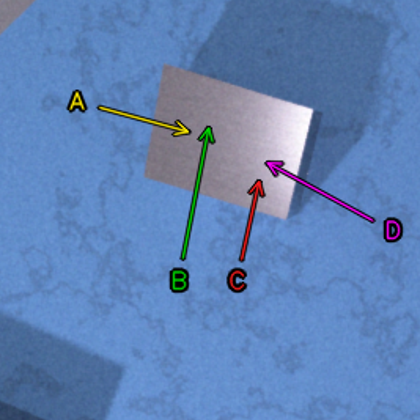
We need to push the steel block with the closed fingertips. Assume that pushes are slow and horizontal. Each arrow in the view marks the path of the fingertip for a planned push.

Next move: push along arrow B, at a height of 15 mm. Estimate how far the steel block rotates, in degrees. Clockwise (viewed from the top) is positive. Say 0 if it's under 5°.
32
